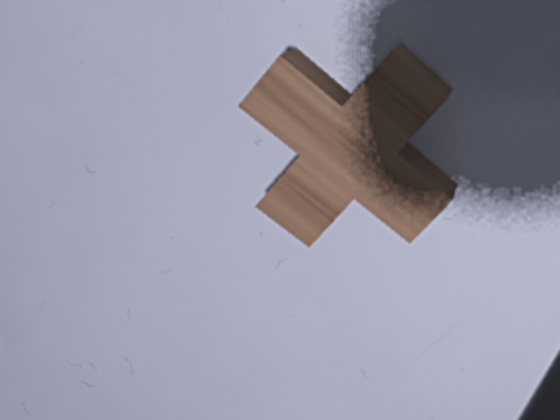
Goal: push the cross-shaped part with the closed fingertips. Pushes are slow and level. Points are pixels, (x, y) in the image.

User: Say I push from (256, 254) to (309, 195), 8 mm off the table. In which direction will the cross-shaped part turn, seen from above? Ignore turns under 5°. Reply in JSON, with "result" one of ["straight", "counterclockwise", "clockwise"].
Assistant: {"result": "straight"}
